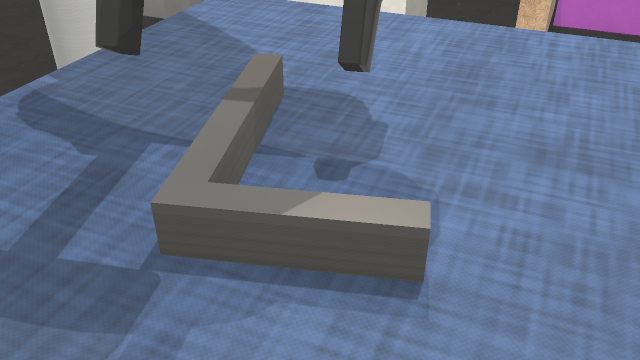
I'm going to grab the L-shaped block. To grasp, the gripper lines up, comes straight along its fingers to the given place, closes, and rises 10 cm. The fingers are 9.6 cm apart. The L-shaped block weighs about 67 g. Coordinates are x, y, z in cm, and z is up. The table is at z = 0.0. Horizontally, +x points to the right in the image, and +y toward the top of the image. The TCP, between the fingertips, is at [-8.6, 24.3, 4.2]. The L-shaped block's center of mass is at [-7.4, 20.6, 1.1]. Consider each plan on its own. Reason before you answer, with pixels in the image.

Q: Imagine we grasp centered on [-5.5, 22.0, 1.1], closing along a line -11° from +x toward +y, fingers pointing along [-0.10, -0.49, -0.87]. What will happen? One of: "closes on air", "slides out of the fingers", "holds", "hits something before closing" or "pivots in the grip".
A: Open fingertips: [198, 135] and [417, 157]
Their height above the table: 1.1 cm
Way in: clear.
The fingers overlap it by 1.8 cm from their tips.
Width at the pads: 1.8 cm
Once gripped, the pads press on it head-on.
Weight: about 67 g
Center of mass: [257, 163]
The pads can hold that.
Answer: holds

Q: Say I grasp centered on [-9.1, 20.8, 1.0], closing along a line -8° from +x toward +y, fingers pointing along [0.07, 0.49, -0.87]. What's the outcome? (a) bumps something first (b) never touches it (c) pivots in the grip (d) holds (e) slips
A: Open fingertips: [107, 156] and [332, 173]
Their height above the table: 1.0 cm
Way in: clear.
The fingers overlap it by 2.0 cm from their tips.
Width at the pads: 1.4 cm
Once gripped, the pads press on it head-on.
Weight: about 67 g
Center of mass: [257, 163]
The pads can hold that.
Answer: d

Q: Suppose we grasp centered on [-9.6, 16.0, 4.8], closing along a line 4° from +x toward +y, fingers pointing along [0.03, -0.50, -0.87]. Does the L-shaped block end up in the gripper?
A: Open fingertips: [2, 145] and [319, 134]
Their height above the table: 4.8 cm
Way in: clear.
Between the pads: nothing. They close 2.3 cm short of it.
Answer: No.

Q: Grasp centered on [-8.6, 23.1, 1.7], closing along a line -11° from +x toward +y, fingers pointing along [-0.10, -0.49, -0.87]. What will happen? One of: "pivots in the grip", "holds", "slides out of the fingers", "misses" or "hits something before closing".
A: Open fingertips: [132, 112] and [340, 131]
Their height above the table: 1.7 cm
Way in: clear.
The fingers overlap it by 1.2 cm from their tips.
Width at the pads: 1.5 cm
Once gripped, the pads press on it head-on.
Weight: about 67 g
Center of mass: [257, 163]
The pads can hold that.
Answer: holds

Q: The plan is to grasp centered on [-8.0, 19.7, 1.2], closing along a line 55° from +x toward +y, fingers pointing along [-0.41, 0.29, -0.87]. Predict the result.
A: Open fingertips: [142, 237] and [310, 128]
Their height above the table: 1.2 cm
Way in: clear.
The fingers overlap it by 1.8 cm from their tips.
Width at the pads: 5.0 cm
Once gripped, the pads press on it about 20° from head-on.
Weight: about 67 g
Center of mass: [257, 163]
The pads can hold that.
Answer: It's held firmly, and lifts cleanly.
